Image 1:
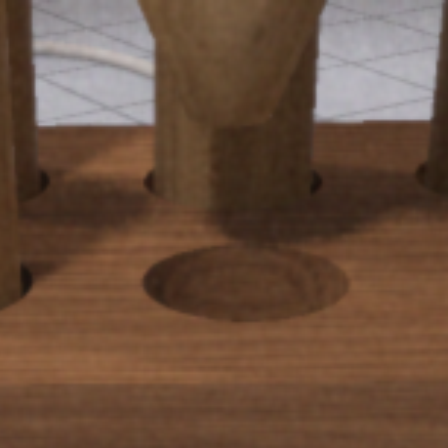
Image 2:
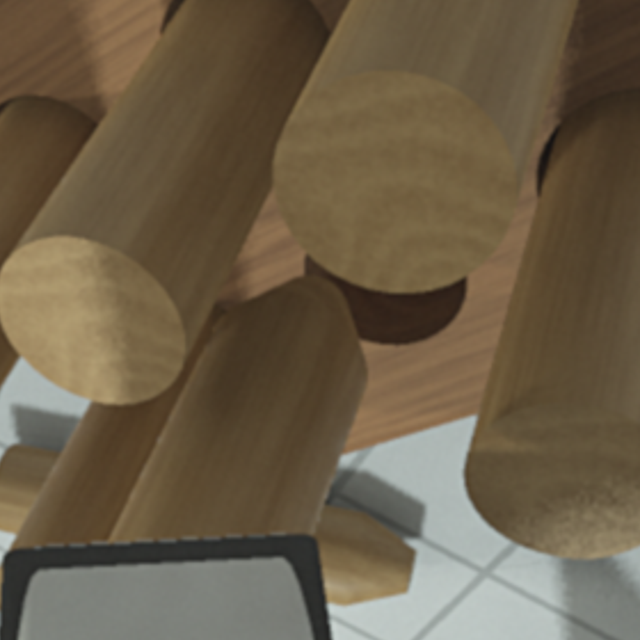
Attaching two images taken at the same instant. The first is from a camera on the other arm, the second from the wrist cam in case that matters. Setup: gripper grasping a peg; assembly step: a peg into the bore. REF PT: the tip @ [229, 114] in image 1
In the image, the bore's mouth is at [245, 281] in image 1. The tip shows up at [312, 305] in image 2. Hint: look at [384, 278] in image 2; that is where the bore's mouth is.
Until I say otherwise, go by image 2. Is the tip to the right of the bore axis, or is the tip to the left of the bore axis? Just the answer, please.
Left
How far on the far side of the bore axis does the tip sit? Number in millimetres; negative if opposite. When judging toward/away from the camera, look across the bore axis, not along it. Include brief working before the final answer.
Image 2: tip at [312, 305], bore at [384, 278]
Image 1: tip at [229, 114], bore at [245, 281]
Let g be the gap along the axis, d the offset away from image 2's camera, and s the offset to the right in image 2
s ≈ -7.0 mm
In image 2 it looks 5.9 mm out along the axis: 0.6 g + 0.8 d + 0.03 s = 5.9
In image 1 it looks 16.5 mm out along the axis: 0.93 g - 0.25 d - 0.26 s = 16.5
Solving: g = 14.8 mm, d = -3.5 mm
So: -3.5
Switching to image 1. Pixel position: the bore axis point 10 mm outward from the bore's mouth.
[248, 185]
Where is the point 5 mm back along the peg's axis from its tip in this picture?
[230, 63]
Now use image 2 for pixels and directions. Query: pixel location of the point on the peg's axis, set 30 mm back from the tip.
[241, 472]
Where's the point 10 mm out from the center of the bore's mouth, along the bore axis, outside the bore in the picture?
[366, 325]
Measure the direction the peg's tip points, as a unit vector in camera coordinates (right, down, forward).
[0.33, -0.74, 0.58]
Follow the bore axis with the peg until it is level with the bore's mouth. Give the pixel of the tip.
[342, 236]
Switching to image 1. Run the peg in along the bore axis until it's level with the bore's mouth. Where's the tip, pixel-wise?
[225, 254]
